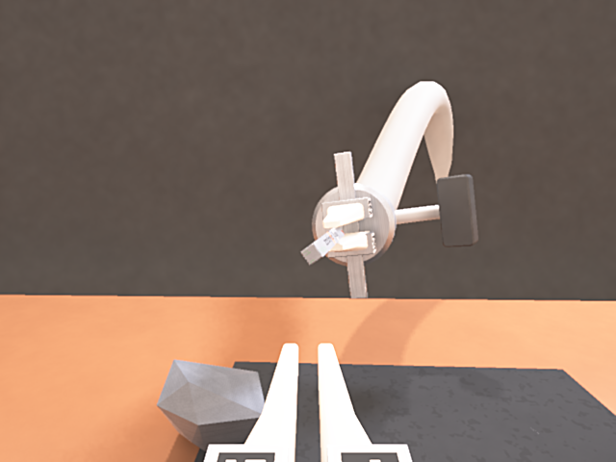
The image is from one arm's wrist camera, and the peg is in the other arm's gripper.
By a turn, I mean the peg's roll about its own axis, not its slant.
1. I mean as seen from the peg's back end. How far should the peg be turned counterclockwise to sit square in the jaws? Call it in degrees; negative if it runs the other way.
+29

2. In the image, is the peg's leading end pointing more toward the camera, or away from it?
Toward

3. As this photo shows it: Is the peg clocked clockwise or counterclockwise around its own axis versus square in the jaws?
Counterclockwise

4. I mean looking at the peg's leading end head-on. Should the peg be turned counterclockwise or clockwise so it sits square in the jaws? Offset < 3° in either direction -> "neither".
Clockwise

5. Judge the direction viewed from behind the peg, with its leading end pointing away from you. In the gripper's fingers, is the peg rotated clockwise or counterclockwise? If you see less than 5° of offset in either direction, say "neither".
Clockwise
